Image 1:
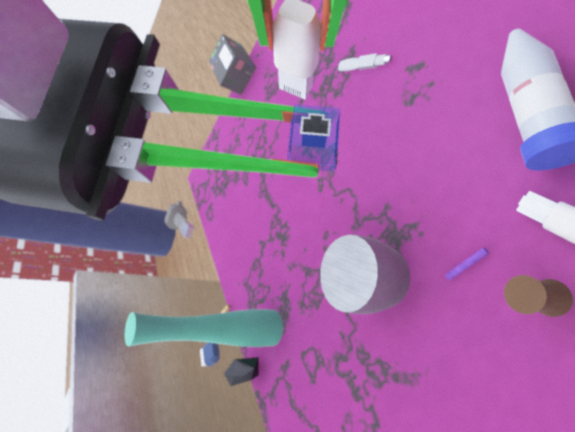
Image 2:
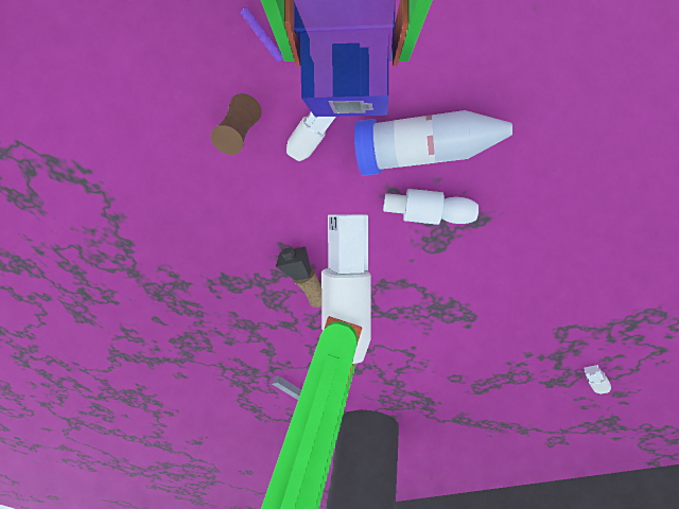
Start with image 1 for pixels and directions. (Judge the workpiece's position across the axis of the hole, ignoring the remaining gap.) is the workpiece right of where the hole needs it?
no
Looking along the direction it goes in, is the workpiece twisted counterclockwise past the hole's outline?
No.
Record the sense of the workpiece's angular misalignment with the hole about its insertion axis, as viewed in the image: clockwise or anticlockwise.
clockwise
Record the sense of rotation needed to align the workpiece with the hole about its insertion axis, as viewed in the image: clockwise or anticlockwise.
anticlockwise
